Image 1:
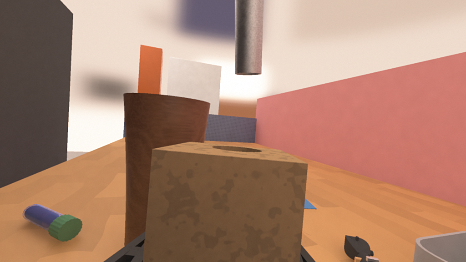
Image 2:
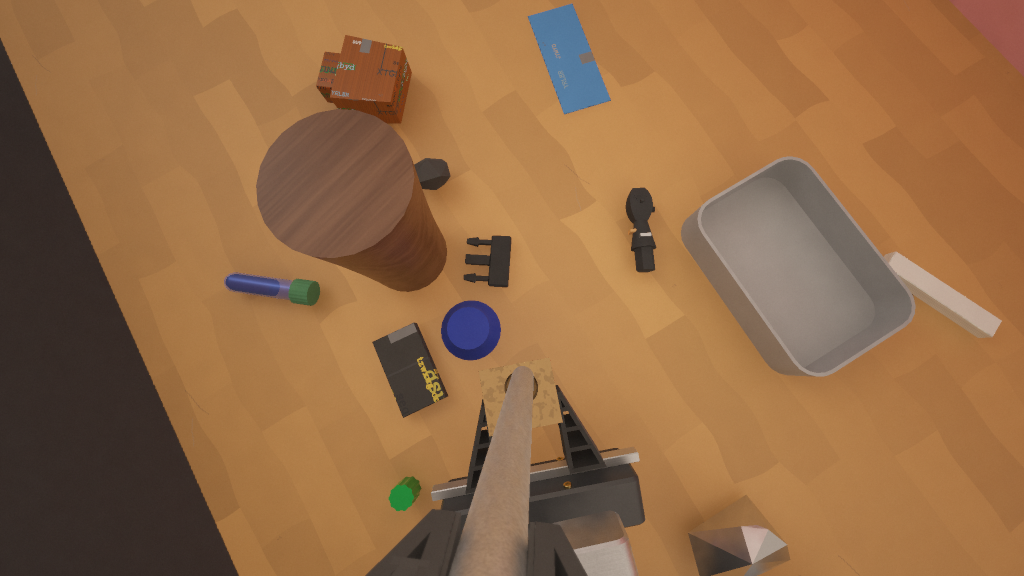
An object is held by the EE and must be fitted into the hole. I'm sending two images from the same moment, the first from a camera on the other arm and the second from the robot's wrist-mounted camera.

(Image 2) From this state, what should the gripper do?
Tilt the object's rear end 12 deg up in the image, pivoting on its tip. Shift the object 5 mm down in the image. Then guide it straight in.
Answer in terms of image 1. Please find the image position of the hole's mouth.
[236, 148]
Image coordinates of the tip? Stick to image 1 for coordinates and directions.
[248, 74]
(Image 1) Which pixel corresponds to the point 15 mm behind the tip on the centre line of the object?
[248, 30]
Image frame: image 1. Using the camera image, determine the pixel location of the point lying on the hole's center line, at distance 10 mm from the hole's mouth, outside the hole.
[239, 120]
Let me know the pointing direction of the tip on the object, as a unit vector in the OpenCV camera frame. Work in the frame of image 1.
[0.00, 0.98, 0.19]
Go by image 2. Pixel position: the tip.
[522, 377]
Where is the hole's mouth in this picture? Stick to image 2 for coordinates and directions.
[521, 387]
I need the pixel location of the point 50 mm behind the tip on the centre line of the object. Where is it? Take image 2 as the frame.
[517, 406]
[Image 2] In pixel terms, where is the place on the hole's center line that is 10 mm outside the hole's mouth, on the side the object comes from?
[521, 387]
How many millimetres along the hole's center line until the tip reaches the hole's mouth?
28 mm
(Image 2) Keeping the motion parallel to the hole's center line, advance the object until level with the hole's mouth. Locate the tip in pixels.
[522, 377]
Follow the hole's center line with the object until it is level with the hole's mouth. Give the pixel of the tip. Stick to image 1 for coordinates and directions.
[241, 147]
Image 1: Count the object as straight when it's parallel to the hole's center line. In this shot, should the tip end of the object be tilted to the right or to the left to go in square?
It should be tilted to the left.
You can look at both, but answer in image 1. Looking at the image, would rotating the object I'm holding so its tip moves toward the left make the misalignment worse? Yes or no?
No
